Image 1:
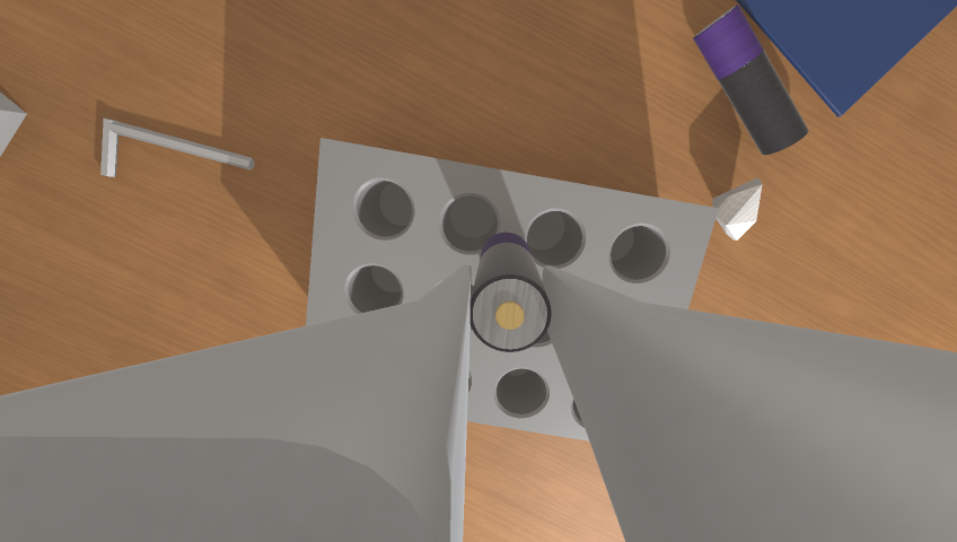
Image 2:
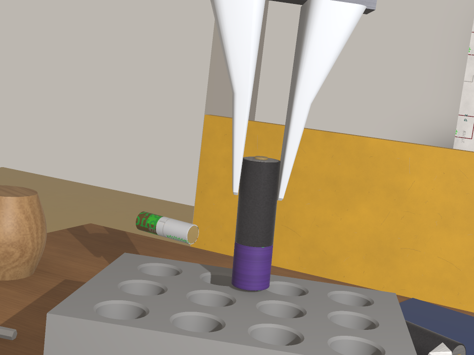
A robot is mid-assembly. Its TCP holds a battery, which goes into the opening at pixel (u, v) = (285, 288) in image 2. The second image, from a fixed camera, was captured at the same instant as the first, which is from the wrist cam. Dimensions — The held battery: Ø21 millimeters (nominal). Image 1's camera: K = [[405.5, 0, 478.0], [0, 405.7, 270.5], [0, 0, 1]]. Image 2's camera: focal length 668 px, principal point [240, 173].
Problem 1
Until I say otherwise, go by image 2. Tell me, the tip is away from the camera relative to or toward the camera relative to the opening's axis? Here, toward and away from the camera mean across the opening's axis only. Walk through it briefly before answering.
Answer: Image 2: tip at [250, 284], opening at [285, 288]
Image 1: tip at [505, 256], opening at [555, 239]
Let g be the gap along the axis, d the offset away from image 2's camera, and s the offset to the right in image 2
s ≈ -19.7 mm
In image 2 it looks -0.8 mm out along the axis: 0.96 g + 0.29 d + 0.01 s = -0.8
In image 1 it looks 19.0 mm across the axis (down is positive): -0.83 d - 0.56 s = 19.0
Solving: g = 2.3 mm, d = -9.6 mm
=> Toward
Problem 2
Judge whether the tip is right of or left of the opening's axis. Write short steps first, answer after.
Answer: Tip at [250, 284], opening at [285, 288]
Gap along the axis ≈ 2.2 mm
Pushed straight in, it lands at [249, 288]
Its miss has a component of 35.5 px left
Scale that way ≈ 1.8 px/mm
Offset = 35.5 / 1.8 = 19.7 mm
=> Left
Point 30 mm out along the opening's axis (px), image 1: [569, 252]
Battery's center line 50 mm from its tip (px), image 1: [508, 291]
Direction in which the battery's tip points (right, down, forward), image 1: [0.05, -0.24, 0.97]
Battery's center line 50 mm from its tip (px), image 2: [258, 195]
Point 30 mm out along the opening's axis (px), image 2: [292, 236]
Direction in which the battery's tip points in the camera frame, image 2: [-0.08, 0.99, 0.15]
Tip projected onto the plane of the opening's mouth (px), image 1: [505, 255]
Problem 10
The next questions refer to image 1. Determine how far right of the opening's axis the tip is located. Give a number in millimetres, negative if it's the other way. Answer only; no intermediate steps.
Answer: -20.7
